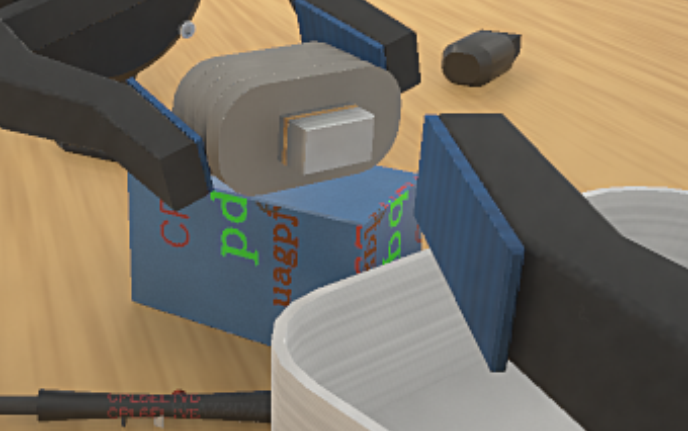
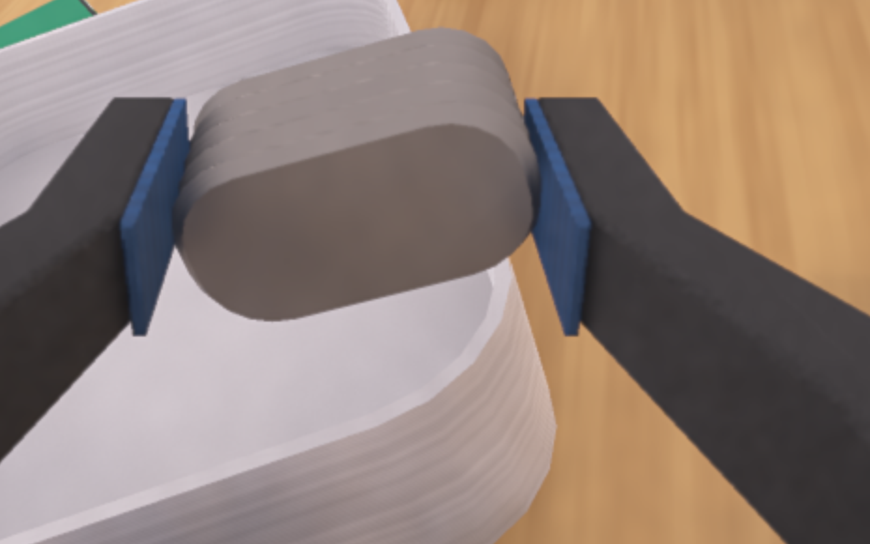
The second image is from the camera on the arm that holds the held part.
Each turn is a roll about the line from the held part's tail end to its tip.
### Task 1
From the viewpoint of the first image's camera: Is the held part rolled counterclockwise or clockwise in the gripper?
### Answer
Clockwise

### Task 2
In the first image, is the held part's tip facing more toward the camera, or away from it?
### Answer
Toward
